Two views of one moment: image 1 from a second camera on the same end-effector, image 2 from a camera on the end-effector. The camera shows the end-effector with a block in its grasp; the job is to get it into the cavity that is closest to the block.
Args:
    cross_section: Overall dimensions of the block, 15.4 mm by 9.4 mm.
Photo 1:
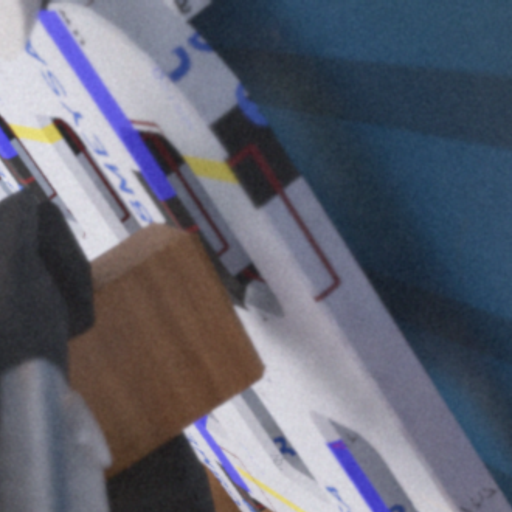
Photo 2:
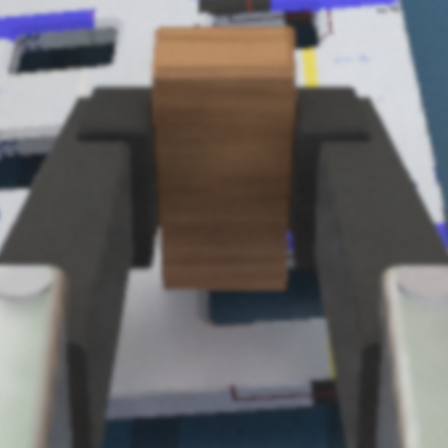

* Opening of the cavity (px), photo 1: [200, 221]
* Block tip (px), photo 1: [215, 293]
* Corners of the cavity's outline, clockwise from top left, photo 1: [123, 135], [170, 143], [281, 310], [226, 289]
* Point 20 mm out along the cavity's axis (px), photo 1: [25, 361]
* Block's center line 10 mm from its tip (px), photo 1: [123, 352]
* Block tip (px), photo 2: [224, 267]
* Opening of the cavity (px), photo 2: [276, 279]
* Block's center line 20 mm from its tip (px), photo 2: [224, 145]
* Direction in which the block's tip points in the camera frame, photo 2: [0.00, 0.77, 0.64]
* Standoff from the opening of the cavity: 2 mm
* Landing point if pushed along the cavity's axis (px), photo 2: [226, 280]
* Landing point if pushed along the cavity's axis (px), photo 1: [236, 277]
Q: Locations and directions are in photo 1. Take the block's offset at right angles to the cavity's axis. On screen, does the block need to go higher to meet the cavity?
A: Yes
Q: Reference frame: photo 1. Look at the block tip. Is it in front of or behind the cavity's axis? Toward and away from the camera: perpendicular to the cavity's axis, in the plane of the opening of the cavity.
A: Behind
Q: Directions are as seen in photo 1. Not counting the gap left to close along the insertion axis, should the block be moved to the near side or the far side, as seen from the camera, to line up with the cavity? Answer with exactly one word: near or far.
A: near
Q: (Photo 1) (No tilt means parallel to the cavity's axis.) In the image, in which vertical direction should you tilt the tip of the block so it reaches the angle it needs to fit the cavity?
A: Up
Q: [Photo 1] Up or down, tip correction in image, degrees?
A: Up 6°
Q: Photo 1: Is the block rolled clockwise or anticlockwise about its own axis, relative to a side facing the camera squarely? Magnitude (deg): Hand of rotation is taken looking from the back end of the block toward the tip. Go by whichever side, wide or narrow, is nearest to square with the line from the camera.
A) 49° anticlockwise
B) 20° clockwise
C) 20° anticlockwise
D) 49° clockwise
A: B
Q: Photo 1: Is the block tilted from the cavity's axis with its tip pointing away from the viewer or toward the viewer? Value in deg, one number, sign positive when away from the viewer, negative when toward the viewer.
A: 1
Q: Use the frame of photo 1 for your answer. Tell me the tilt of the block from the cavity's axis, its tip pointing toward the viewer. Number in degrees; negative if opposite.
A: -1
